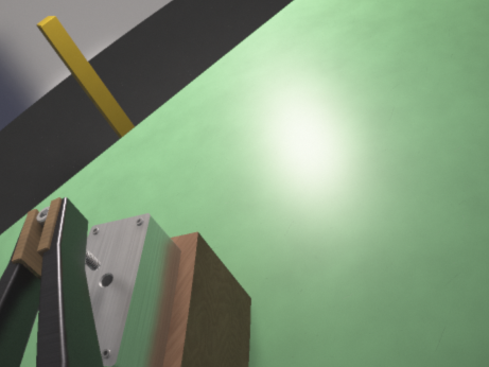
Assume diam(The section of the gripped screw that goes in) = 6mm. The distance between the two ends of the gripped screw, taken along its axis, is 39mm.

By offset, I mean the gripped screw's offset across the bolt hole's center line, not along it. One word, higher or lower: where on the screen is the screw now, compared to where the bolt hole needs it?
higher
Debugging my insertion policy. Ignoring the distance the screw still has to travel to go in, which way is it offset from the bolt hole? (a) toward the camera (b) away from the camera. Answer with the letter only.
b
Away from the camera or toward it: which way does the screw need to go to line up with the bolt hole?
toward
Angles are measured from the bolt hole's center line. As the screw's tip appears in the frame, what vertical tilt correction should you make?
Tip tilted up
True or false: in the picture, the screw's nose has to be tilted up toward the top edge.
True
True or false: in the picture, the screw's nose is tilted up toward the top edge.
False
